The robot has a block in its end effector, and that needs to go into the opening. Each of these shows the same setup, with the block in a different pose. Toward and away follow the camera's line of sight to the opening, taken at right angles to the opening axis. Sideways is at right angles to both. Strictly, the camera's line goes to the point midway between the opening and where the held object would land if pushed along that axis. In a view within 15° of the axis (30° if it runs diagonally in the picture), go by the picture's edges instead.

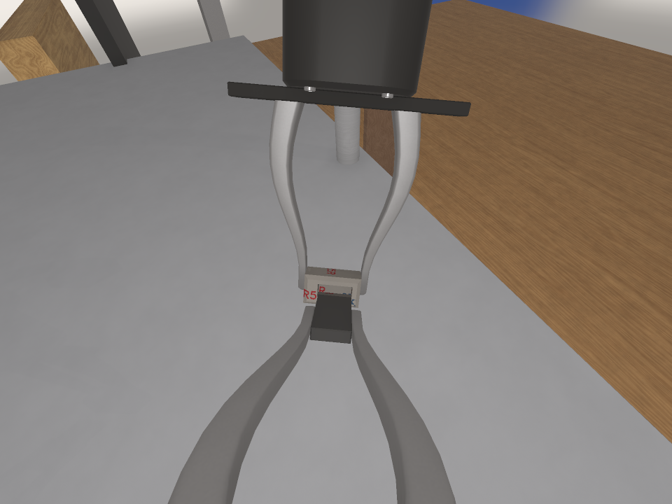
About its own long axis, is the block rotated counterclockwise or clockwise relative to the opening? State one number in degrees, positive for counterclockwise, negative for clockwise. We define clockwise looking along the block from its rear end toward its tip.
0.0
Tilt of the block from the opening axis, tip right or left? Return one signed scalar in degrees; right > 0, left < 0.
0.3
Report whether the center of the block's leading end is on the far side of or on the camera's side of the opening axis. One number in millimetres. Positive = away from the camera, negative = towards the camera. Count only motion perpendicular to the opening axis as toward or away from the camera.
0.1
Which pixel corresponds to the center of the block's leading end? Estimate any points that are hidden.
[334, 300]
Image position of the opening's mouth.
[334, 292]
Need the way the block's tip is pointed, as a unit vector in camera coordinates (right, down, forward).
[0.04, -0.29, 0.96]

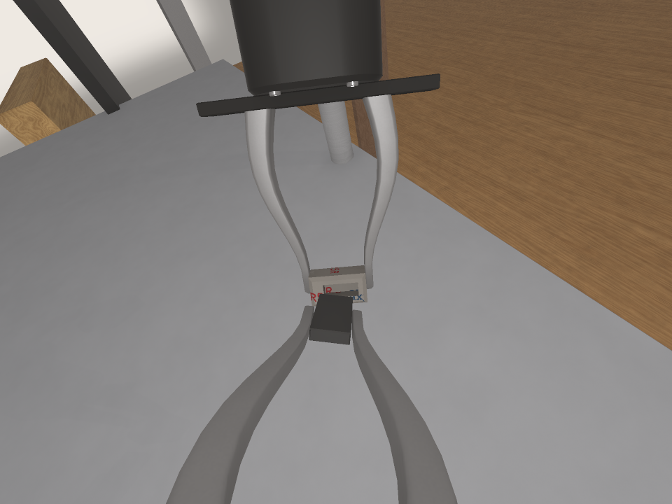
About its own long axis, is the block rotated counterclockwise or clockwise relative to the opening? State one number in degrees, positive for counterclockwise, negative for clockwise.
-10.4
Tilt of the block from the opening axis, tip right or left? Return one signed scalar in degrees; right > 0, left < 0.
2.5
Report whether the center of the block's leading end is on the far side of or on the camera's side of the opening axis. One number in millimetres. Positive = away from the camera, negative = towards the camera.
1.6
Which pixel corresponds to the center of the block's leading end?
[335, 300]
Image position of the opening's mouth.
[340, 290]
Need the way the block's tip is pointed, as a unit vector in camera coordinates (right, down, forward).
[0.08, -0.32, 0.95]

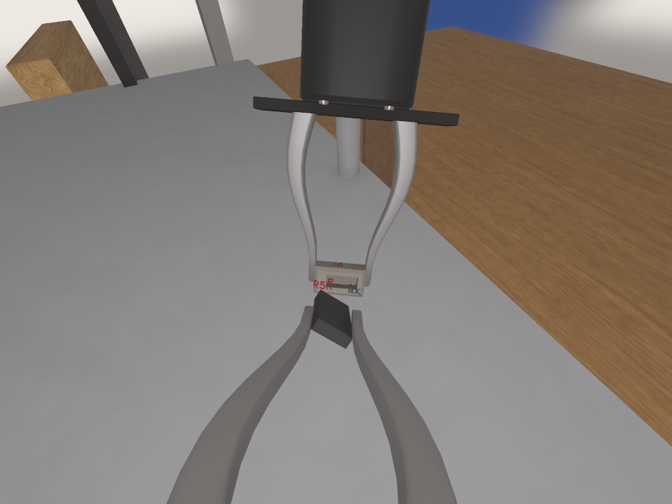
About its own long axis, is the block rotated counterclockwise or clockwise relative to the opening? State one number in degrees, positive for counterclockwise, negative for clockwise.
-27.8
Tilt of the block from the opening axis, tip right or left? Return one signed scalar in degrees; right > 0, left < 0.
-3.0
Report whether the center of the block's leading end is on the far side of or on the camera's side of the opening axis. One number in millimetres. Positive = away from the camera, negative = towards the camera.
1.3
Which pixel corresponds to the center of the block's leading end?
[331, 301]
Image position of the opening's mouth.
[341, 282]
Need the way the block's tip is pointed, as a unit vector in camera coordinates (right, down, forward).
[-0.02, -0.24, 0.97]

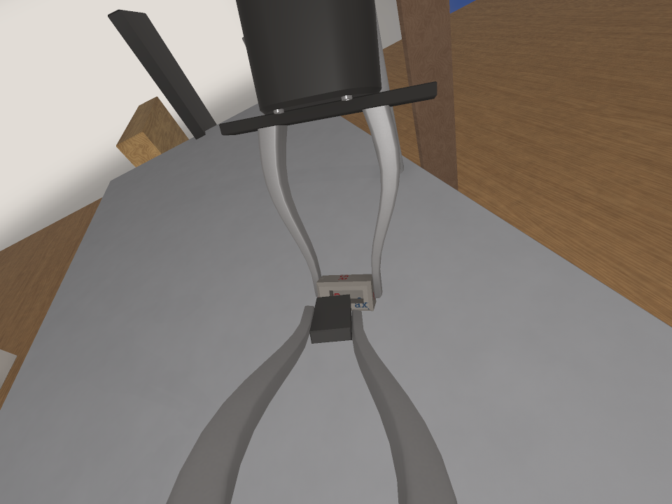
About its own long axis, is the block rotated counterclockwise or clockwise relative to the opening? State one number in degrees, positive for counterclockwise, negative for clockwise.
0.2
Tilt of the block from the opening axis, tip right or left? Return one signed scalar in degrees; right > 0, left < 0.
-12.2
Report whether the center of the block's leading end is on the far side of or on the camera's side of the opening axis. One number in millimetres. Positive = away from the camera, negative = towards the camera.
-0.2
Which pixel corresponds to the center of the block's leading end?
[334, 300]
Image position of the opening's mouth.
[346, 296]
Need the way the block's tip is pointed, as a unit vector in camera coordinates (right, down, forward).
[0.03, -0.29, 0.96]

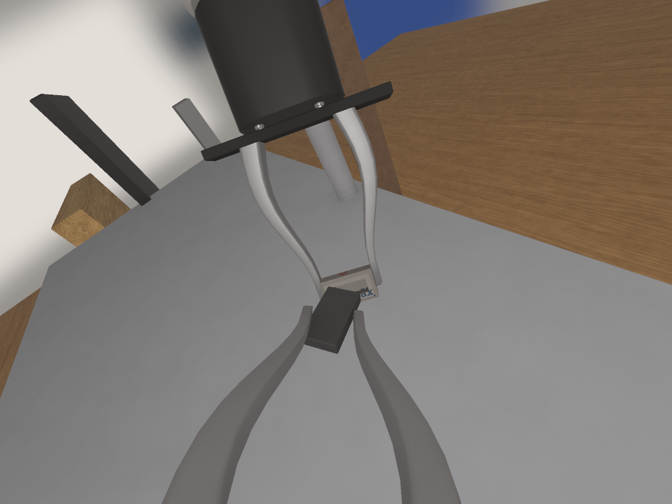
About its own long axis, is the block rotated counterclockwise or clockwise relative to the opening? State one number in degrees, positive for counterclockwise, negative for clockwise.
-17.7
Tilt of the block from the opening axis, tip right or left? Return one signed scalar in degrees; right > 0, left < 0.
13.8
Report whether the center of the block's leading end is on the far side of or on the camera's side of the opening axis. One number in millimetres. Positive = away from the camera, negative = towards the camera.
-3.7
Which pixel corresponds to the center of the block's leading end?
[344, 292]
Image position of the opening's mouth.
[351, 289]
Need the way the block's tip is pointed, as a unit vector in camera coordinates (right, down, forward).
[0.37, -0.59, 0.72]

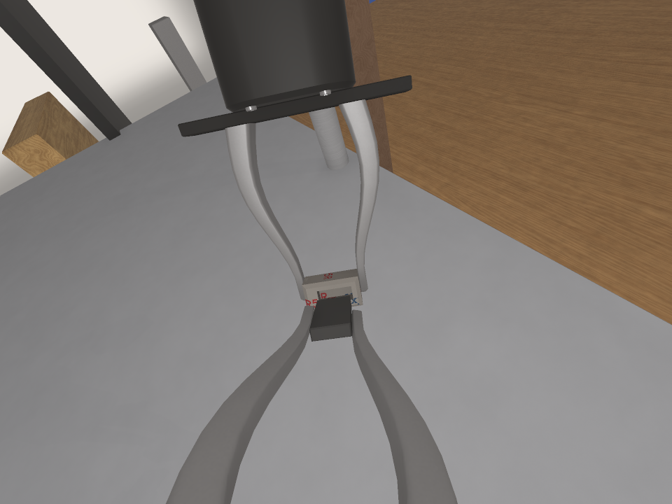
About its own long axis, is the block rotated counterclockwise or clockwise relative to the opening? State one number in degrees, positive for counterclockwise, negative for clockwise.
-0.7
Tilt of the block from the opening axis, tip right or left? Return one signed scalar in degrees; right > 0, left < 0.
0.9
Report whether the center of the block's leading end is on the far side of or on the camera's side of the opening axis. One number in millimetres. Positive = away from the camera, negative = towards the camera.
0.1
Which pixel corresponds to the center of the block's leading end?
[334, 303]
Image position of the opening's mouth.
[335, 295]
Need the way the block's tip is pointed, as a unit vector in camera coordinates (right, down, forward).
[0.04, -0.20, 0.98]
